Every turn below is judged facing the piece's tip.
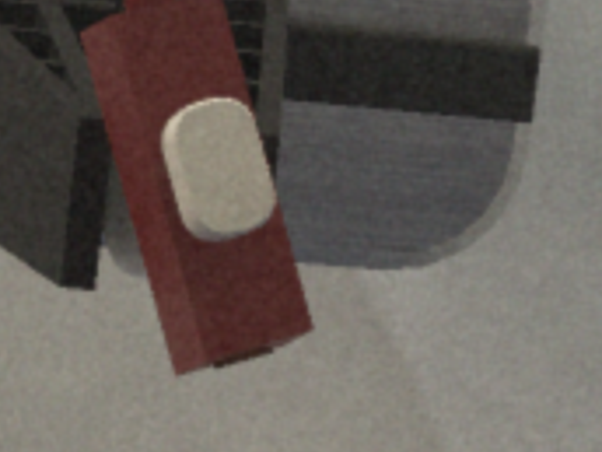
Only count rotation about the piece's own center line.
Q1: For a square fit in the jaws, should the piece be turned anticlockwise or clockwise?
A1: clockwise
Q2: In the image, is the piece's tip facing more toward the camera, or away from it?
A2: toward
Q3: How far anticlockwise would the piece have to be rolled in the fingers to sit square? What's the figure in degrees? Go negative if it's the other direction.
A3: -20
